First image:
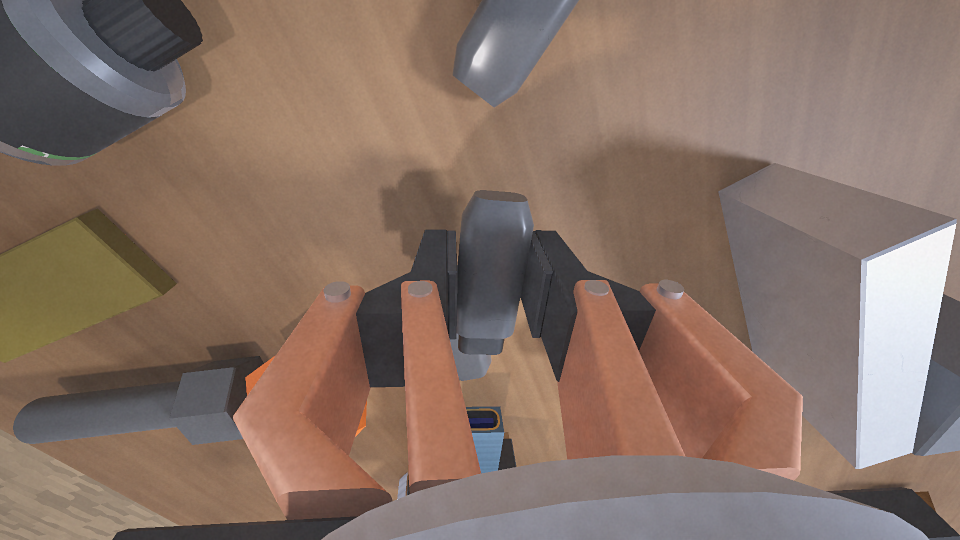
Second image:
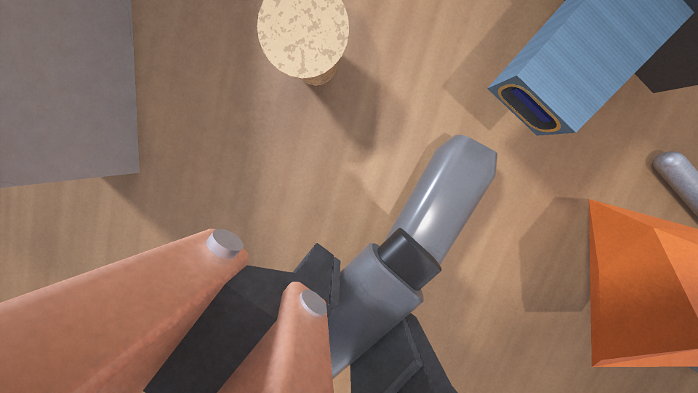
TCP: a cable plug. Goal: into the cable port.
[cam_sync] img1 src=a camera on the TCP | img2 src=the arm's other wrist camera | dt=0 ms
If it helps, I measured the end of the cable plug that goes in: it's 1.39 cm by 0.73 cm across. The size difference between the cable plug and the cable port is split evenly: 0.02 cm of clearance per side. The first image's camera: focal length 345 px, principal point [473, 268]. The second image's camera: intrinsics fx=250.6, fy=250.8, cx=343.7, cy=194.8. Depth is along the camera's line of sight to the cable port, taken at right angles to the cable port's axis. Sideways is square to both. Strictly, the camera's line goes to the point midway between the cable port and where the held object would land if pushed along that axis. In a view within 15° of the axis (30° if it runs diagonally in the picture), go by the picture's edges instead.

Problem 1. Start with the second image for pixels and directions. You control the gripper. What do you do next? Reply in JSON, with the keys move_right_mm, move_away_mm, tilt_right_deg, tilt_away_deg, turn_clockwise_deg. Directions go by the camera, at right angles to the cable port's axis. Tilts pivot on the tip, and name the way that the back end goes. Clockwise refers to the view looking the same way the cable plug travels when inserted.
{"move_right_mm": -3.8, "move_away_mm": 1.9, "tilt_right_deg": 4, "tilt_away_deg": -2, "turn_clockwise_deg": 0}
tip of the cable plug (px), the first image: [480, 347]
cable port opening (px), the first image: [479, 419]
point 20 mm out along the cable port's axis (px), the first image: [482, 383]
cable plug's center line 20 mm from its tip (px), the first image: [487, 292]
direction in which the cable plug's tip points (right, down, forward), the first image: [-0.10, 0.88, 0.46]
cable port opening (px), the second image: [527, 108]
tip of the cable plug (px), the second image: [420, 248]
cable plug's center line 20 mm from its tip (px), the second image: [363, 300]
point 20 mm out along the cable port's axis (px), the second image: [465, 175]
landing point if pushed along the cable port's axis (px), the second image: [547, 114]
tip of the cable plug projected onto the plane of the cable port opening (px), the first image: [472, 427]
